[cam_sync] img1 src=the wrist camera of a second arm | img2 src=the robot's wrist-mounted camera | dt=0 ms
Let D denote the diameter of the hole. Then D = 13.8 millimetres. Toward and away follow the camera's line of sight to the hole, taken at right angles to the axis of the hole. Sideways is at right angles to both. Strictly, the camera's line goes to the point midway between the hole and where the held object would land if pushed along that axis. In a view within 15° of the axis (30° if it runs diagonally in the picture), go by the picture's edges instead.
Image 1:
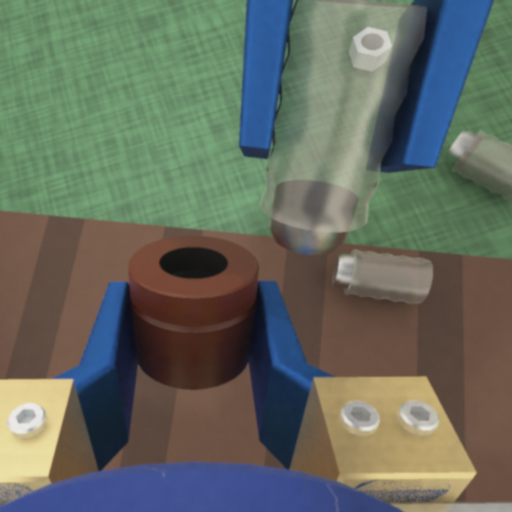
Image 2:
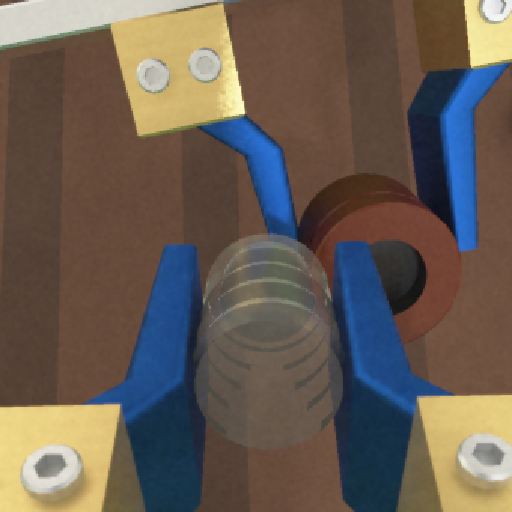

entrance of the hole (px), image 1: [193, 262]
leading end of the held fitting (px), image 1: [305, 240]
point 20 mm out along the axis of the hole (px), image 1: [194, 158]
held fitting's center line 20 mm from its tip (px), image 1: [333, 117]
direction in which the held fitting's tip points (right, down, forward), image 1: [-0.07, 0.80, 0.59]
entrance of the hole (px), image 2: [386, 279]
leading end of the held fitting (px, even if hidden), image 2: [267, 279]
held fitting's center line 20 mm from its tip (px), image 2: [268, 334]
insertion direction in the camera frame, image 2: [-0.09, -0.41, 0.91]
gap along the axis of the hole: 8.1 mm
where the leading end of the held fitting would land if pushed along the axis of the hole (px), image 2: [264, 262]
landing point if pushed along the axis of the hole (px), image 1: [299, 280]
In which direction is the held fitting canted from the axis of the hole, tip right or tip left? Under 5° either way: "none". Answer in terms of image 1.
none
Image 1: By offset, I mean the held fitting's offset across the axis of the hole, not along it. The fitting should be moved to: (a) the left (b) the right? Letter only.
a
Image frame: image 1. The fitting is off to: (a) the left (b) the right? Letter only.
b
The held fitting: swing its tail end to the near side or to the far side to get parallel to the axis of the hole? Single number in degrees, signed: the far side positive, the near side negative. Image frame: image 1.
-1
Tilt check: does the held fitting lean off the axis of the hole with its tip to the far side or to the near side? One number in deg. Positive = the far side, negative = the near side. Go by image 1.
-1
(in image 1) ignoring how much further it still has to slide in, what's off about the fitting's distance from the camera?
it's too close
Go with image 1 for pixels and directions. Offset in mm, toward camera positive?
4.5 mm
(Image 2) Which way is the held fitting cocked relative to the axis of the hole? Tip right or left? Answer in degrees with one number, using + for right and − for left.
3
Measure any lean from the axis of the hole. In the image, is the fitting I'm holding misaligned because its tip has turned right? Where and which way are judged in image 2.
Yes
